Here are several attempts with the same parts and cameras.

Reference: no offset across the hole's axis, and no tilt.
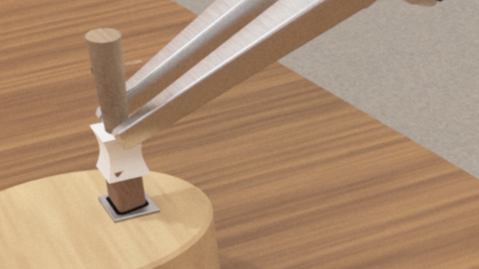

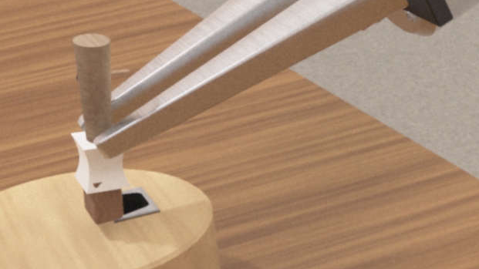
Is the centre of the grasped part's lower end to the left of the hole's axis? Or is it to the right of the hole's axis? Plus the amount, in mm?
8.9 mm left

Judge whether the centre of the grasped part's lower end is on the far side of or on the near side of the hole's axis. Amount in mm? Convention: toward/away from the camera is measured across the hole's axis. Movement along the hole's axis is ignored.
15.3 mm to the near side

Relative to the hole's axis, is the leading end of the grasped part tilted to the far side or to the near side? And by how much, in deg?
2° to the near side
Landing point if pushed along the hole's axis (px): (106, 223)
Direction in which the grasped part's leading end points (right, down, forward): [0.03, 0.94, 0.34]

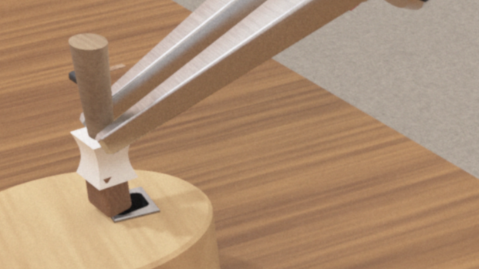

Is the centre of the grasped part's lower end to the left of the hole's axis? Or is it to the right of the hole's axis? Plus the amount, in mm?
6.1 mm left

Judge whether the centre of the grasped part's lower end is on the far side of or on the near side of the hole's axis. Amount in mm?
3.0 mm to the near side

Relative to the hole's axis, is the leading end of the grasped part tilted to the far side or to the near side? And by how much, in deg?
3° to the far side
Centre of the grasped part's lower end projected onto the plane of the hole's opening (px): (112, 208)
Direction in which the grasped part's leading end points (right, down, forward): [0.08, 0.90, 0.42]

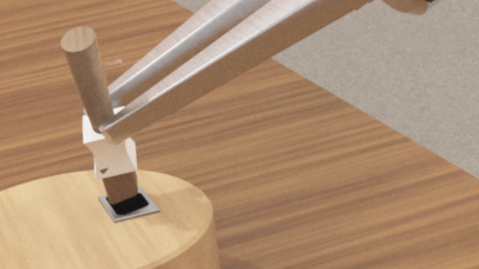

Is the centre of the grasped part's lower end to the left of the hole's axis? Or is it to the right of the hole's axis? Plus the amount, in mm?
0.9 mm left

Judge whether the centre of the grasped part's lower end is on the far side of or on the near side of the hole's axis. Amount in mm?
4.3 mm to the far side

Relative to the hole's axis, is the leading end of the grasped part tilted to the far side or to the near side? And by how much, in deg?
10° to the far side
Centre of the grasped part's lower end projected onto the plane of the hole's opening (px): (125, 198)
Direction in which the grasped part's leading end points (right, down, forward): [0.19, 0.82, 0.53]

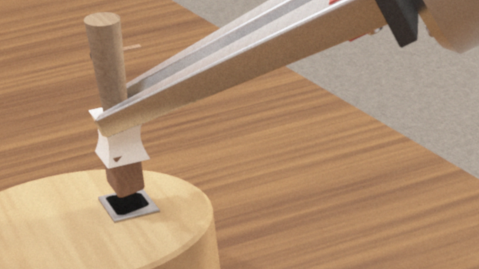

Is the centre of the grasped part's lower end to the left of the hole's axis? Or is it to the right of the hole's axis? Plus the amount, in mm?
0.4 mm right

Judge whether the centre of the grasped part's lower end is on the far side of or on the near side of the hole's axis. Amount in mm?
0.8 mm to the near side

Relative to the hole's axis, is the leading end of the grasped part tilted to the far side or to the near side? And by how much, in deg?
0°
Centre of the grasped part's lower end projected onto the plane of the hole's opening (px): (129, 203)
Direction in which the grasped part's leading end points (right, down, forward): [0.10, 0.92, 0.37]

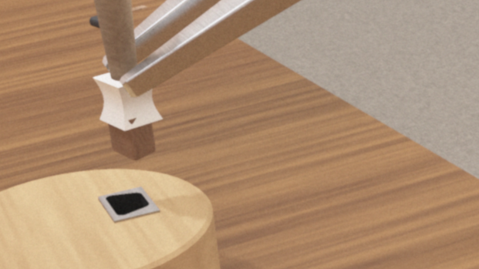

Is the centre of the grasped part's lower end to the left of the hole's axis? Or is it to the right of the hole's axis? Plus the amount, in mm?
5.5 mm right

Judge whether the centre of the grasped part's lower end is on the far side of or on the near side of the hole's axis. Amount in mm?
1.3 mm to the far side

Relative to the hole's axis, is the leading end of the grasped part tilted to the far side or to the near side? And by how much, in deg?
2° to the near side
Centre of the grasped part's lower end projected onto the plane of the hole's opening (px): (142, 198)
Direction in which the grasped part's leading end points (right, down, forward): [0.11, 0.93, 0.34]

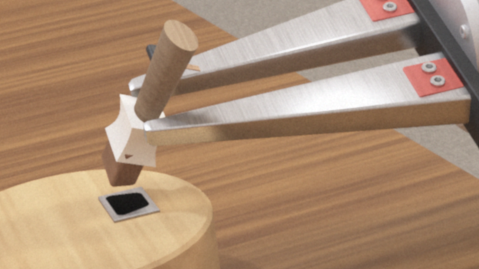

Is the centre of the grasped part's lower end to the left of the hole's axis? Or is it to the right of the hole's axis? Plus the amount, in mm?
1.9 mm left

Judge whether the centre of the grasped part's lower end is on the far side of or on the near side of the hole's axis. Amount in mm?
9.8 mm to the far side

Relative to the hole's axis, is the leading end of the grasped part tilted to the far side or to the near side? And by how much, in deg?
17° to the far side
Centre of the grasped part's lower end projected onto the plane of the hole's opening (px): (121, 192)
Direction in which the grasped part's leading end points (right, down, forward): [-0.39, 0.76, 0.52]
